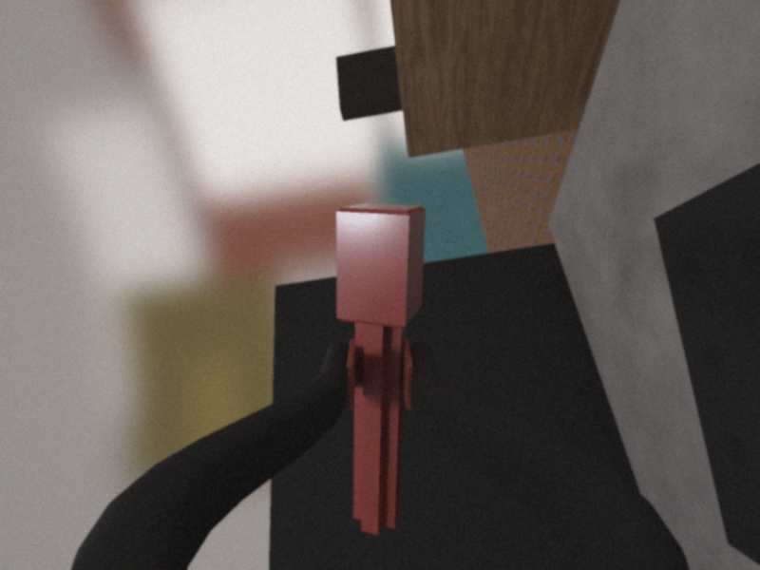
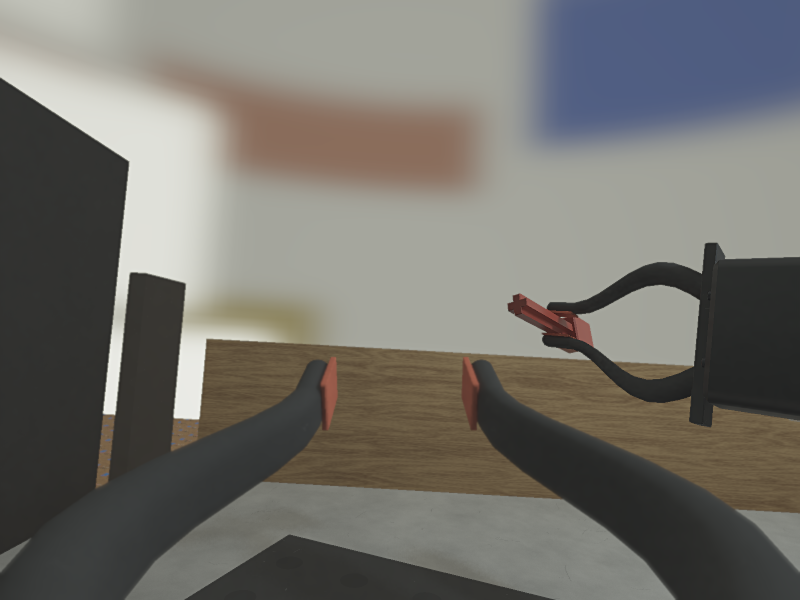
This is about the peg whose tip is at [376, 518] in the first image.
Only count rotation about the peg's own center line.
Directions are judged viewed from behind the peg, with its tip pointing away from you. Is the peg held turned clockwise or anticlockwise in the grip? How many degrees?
clockwise, 18°
